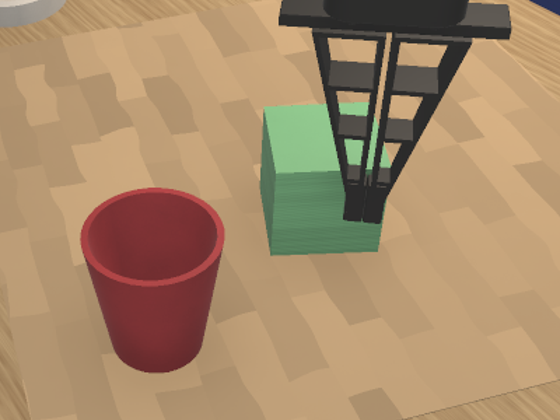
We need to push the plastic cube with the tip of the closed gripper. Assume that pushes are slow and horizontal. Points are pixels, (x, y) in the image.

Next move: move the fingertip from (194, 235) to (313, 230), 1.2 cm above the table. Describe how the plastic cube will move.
It slides, and turns counterclockwise by about 40° (seen from above).
